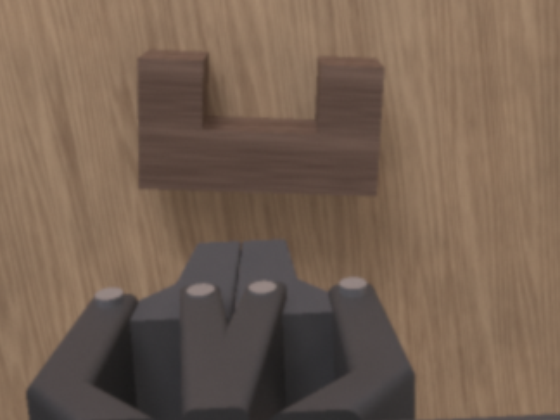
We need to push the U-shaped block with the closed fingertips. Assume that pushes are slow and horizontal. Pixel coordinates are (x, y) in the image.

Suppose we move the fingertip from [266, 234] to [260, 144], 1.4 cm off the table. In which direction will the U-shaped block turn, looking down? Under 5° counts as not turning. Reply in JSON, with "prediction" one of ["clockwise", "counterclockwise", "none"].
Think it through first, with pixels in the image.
In the image, it goes mostly up.
The center of mass is at [260, 131].
The push's line passes through the center of mass.
Pushing up, through the center of mass, slides it with almost no turn.
Answer: {"prediction": "none"}
